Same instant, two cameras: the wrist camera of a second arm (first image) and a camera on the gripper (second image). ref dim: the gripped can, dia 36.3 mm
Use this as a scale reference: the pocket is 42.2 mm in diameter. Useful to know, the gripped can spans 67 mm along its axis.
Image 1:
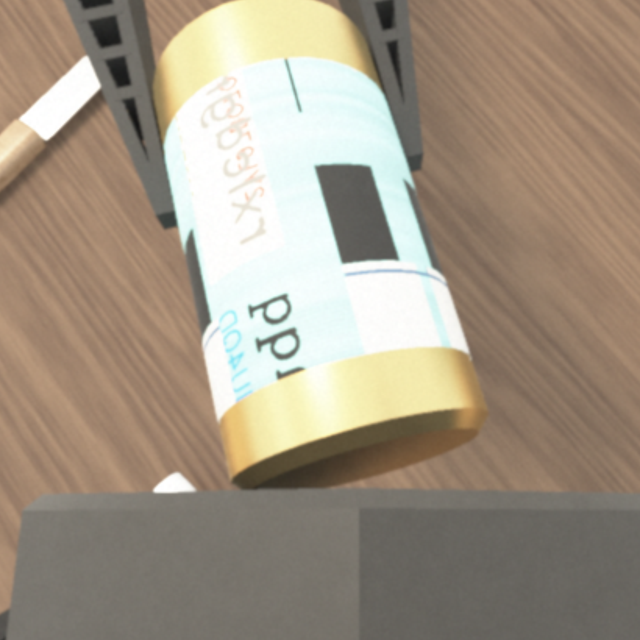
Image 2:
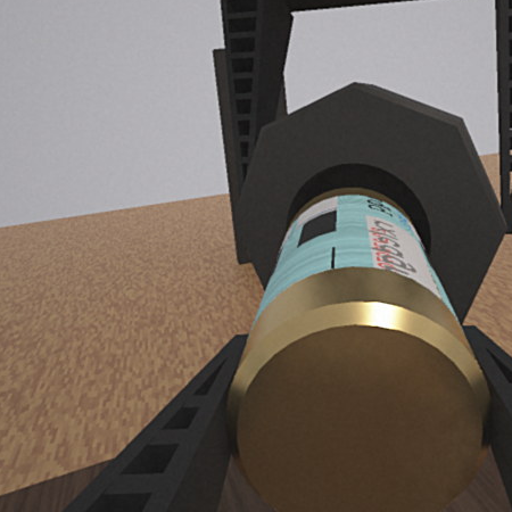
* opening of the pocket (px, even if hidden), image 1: (365, 502)
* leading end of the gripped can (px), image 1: (365, 465)
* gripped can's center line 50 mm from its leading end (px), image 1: (285, 162)
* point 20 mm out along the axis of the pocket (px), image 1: (364, 356)
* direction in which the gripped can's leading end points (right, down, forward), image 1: [0.25, 0.92, -0.29]
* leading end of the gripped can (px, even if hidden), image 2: (351, 250)
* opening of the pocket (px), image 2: (355, 237)
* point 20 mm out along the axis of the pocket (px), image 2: (336, 260)
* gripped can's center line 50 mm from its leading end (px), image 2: (356, 360)
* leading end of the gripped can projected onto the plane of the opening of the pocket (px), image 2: (355, 244)
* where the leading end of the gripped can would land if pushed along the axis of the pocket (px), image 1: (365, 503)

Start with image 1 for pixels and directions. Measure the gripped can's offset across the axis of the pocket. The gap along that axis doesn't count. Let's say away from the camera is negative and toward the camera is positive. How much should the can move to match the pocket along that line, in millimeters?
+2.3 mm

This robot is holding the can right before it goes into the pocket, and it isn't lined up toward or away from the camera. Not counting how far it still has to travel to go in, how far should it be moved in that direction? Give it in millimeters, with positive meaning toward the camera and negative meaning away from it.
+2.3 mm

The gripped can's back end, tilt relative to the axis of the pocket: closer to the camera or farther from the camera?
farther

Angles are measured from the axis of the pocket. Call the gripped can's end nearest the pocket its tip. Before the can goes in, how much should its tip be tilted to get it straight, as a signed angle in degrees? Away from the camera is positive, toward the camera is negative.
+3°

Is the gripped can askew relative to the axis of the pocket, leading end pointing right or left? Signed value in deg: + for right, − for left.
15

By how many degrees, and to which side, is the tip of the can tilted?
15° to the right
